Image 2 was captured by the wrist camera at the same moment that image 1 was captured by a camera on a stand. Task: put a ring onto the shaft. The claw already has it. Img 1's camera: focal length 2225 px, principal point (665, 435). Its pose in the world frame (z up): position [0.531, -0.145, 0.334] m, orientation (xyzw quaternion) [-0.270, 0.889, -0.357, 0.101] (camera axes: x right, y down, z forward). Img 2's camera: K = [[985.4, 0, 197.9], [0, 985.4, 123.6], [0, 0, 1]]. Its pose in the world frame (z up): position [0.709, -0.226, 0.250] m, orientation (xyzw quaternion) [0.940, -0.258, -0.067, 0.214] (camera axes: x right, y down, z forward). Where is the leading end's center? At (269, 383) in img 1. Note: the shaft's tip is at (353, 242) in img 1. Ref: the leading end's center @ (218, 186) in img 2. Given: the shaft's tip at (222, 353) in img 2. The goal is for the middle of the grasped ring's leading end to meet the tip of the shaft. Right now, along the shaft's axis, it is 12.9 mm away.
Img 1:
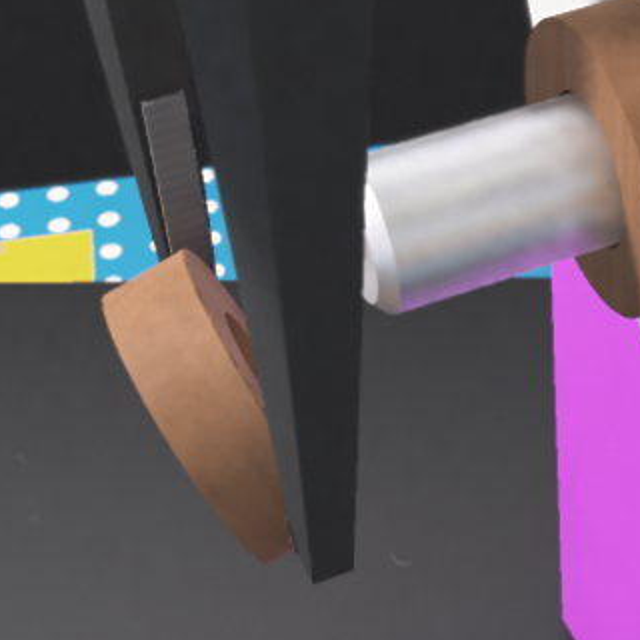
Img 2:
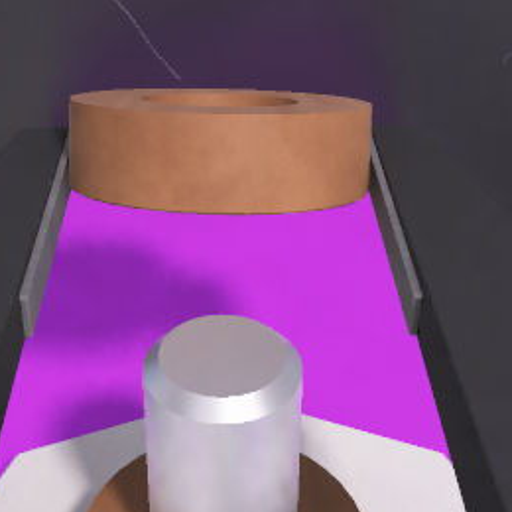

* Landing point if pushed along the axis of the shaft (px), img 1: (367, 351)
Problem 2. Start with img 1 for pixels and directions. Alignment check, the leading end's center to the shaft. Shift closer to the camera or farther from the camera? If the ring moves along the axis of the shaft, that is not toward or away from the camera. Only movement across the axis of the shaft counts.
Closer
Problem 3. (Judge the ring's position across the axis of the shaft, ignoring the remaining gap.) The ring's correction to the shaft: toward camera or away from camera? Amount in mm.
Toward camera, 12.2 mm.
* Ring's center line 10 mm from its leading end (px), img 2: (220, 109)
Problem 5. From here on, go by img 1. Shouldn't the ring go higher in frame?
Yes
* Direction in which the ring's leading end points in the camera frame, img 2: [-0.02, 0.99, 0.11]
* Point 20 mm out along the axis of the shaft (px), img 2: (221, 210)
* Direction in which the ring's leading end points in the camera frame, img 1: [0.86, -0.51, 0.03]
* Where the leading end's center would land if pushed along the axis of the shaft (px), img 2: (218, 268)
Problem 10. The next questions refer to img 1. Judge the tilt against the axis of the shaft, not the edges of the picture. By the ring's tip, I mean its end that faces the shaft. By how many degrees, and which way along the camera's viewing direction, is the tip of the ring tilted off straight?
15° toward the camera
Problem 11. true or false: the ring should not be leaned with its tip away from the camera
false
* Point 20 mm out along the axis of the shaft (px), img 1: (192, 292)
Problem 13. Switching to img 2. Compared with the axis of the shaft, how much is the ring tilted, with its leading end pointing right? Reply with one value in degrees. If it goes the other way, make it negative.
-2
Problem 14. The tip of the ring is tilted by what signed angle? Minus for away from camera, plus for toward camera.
+20°
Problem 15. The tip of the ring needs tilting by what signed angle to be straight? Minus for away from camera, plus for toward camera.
-20°
